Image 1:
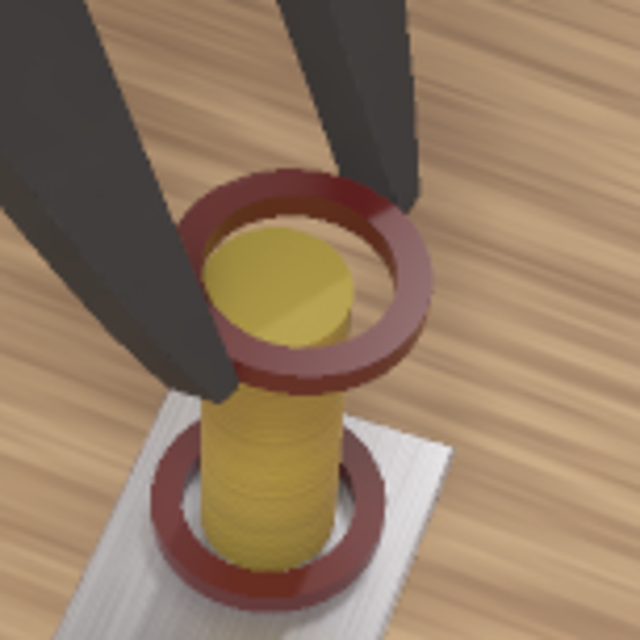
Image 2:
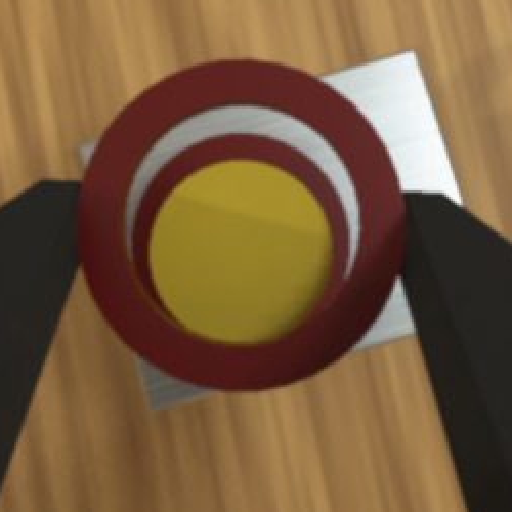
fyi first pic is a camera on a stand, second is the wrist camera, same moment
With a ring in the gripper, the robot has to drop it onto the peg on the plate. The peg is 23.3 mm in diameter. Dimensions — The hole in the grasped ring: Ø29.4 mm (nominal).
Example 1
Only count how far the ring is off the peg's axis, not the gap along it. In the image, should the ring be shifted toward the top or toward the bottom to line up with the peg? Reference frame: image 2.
Toward the bottom
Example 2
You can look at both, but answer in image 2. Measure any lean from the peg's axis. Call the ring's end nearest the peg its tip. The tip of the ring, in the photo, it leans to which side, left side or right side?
right
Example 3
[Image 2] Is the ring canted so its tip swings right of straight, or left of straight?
Right
